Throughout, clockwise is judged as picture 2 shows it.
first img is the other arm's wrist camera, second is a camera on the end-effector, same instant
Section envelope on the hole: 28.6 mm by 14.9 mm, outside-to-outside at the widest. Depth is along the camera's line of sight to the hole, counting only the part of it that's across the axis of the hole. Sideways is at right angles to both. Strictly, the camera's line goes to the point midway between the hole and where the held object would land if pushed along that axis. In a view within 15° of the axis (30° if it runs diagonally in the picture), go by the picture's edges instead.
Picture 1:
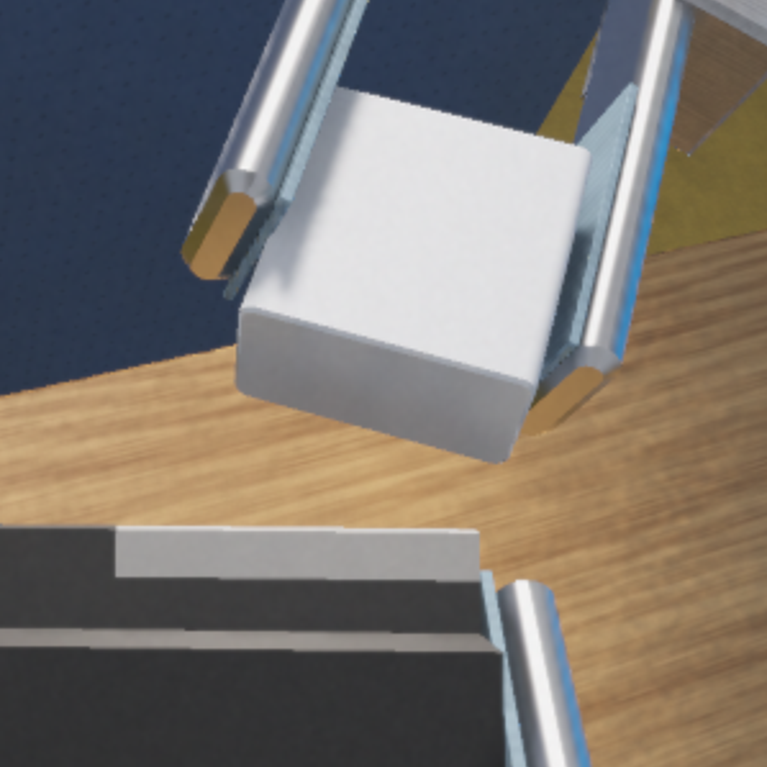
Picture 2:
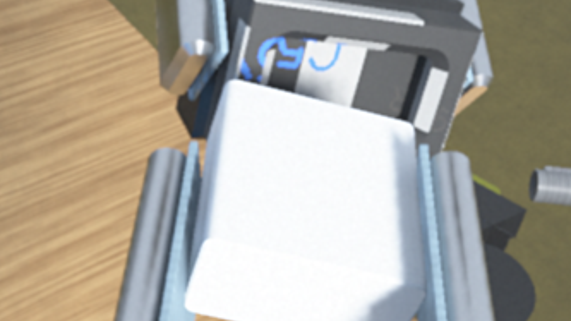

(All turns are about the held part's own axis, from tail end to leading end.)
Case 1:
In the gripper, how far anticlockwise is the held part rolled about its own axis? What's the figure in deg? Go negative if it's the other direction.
-17.3
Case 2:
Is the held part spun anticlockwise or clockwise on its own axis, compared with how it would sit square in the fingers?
clockwise
